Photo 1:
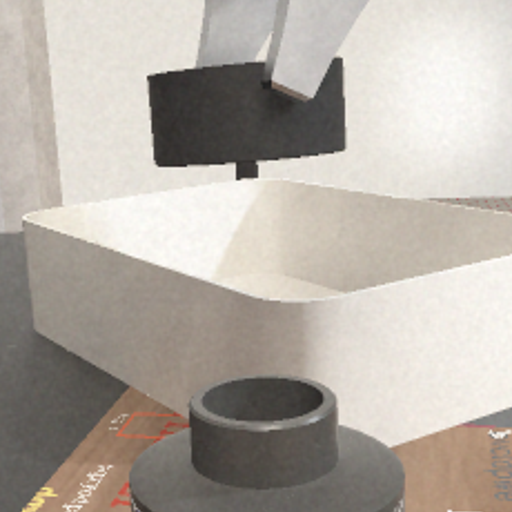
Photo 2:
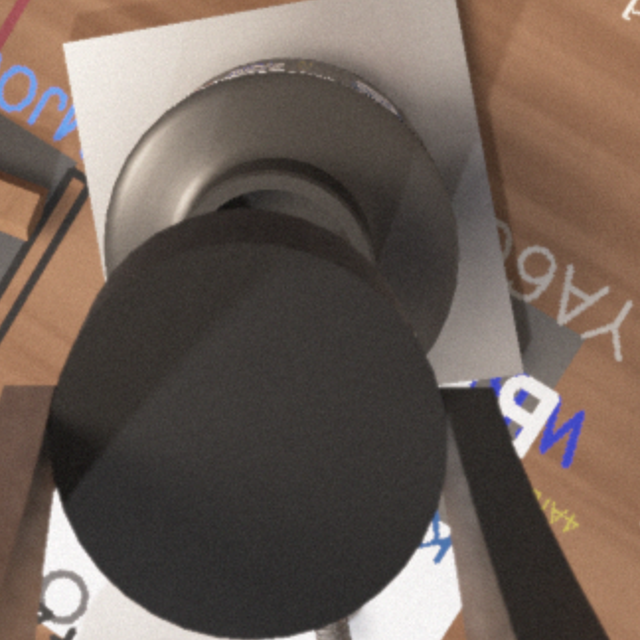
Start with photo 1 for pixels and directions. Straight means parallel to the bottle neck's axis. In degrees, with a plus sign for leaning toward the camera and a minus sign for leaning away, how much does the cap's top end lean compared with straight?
-4°
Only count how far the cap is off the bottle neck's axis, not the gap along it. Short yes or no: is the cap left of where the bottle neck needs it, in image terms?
Yes
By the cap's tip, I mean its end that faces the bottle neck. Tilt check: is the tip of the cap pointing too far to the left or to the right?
right
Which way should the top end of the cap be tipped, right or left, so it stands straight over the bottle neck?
It should be tipped right.
